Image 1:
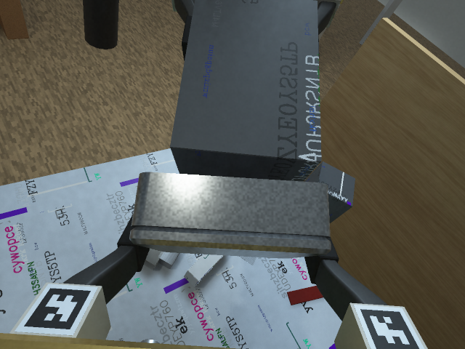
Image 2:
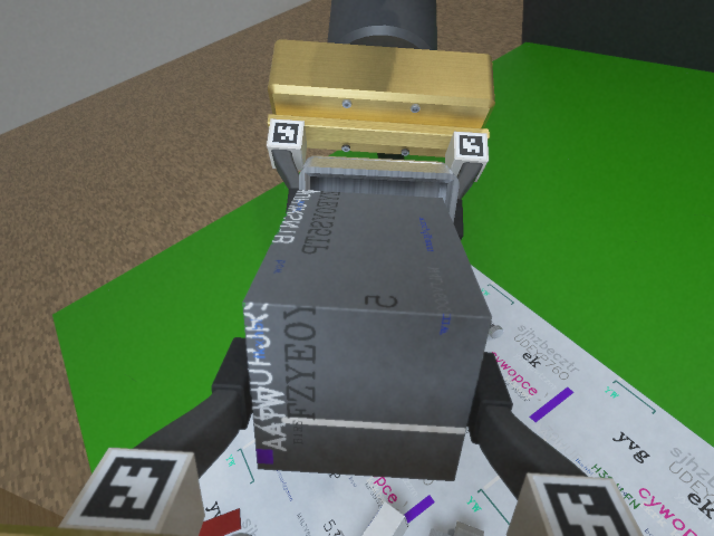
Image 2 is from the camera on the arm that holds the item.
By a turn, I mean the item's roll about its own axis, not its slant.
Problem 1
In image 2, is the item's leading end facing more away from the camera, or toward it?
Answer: away
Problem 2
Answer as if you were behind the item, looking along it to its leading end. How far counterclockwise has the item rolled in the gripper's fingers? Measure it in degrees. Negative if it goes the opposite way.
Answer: 0.0
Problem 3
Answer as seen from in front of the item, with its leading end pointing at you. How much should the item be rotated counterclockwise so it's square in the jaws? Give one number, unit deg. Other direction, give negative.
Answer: 0.0
